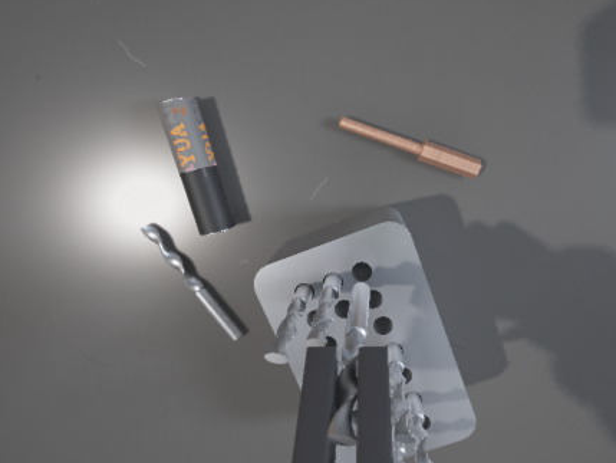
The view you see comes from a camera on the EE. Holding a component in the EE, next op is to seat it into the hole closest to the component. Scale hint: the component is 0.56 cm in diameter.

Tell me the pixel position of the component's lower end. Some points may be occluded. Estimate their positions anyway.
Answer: (361,289)
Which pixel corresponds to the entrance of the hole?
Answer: (361,271)
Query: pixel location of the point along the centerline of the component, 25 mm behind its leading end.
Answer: (355,332)
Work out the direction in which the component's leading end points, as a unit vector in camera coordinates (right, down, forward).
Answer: [0.05, -0.37, 0.93]
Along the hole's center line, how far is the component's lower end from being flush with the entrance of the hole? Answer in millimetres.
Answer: 9.7 mm
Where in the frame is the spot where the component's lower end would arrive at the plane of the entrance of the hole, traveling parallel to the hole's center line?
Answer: (361,280)
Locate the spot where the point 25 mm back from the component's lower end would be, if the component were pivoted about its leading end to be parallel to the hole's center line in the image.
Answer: (360,321)
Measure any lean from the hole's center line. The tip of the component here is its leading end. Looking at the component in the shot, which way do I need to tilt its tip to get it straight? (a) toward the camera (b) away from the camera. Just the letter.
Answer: b
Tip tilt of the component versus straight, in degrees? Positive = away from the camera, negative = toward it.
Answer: -7°
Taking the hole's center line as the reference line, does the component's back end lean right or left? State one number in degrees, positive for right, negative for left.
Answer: -2
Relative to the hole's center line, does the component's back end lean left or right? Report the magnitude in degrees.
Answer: 2° left
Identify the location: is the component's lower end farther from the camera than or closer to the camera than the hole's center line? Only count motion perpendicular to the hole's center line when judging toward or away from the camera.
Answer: farther
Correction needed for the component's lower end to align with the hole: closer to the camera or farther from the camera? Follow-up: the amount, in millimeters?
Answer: 2.9 mm closer
